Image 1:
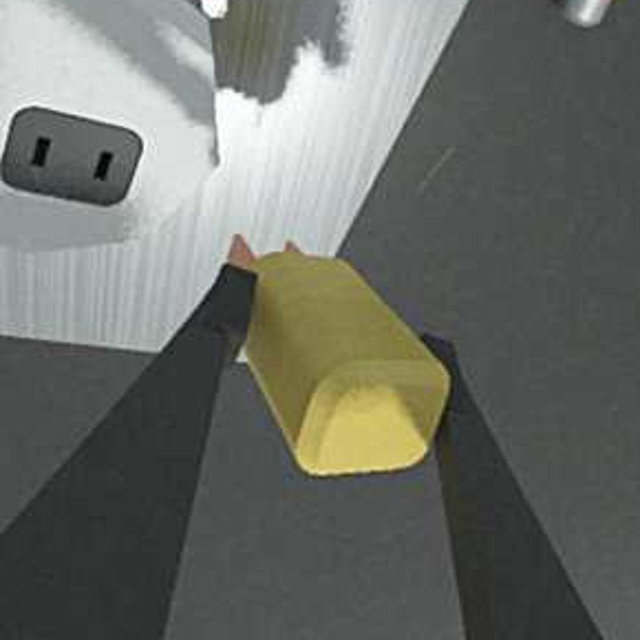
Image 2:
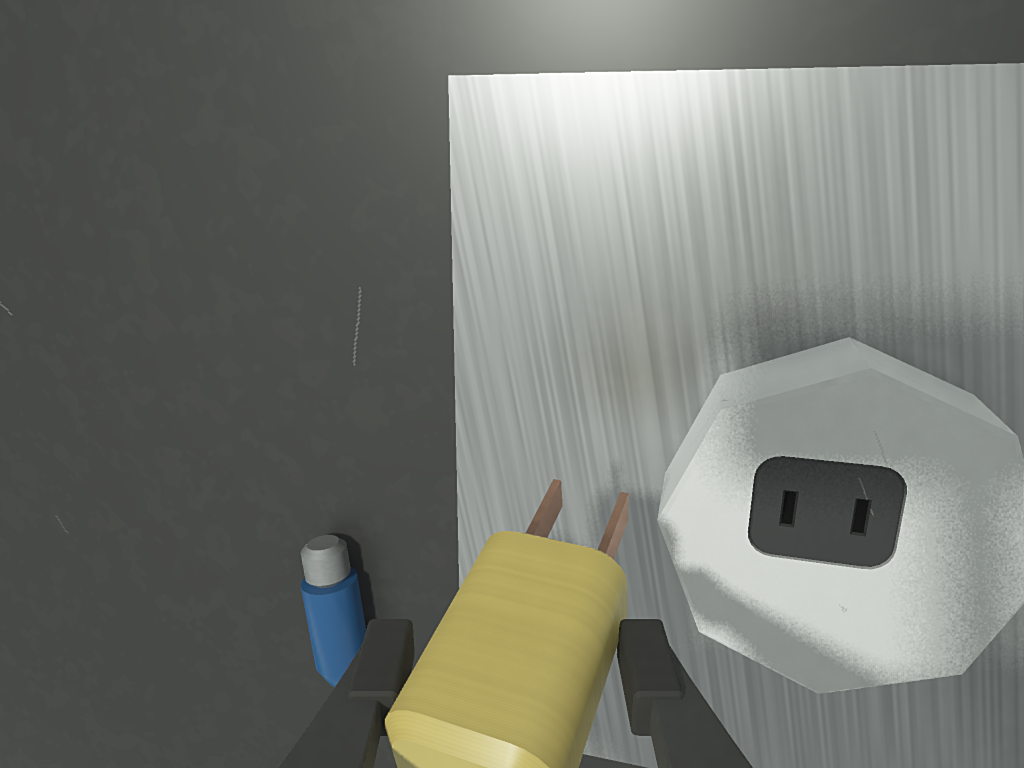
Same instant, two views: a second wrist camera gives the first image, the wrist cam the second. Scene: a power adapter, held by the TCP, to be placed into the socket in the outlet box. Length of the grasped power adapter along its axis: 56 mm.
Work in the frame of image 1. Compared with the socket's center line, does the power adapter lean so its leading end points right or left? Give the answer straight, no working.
Left
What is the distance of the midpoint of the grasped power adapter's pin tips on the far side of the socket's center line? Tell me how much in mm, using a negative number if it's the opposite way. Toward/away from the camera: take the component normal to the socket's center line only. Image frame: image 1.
15.7
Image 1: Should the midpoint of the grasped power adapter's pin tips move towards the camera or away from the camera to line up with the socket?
Towards
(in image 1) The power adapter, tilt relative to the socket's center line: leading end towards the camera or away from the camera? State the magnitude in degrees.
13° away
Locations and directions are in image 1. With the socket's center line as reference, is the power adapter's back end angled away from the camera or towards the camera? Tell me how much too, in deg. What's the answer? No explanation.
13° towards
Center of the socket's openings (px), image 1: x=72, y=159
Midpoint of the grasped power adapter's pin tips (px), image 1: x=259, y=249
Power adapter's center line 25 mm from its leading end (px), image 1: x=302, y=310
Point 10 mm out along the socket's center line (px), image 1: x=65, y=186
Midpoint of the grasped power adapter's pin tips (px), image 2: x=591, y=497
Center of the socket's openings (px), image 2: x=824, y=513
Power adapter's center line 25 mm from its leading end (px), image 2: x=546, y=599
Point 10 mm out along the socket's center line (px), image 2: x=832, y=539
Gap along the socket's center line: 13.2 mm
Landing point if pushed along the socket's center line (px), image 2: x=601, y=469
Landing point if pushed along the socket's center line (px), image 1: x=253, y=212
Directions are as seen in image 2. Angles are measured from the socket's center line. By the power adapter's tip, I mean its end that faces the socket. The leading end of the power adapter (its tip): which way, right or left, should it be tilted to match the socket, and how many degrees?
Left, 8°
